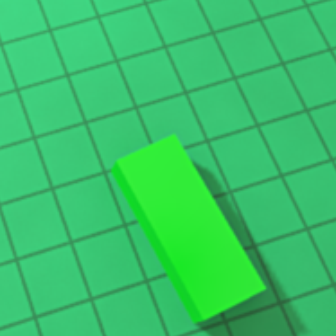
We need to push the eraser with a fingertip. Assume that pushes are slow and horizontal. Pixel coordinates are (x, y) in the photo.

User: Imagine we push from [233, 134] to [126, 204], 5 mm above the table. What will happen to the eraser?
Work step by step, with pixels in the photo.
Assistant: In the photo, it goes mostly left.
The center of mass is at [183, 226].
The push's line passes above the center of mass.
Pushing left, above the center of mass, turns it counterclockwise.
Answer: It slides, and turns counterclockwise by about 50° (seen from above).
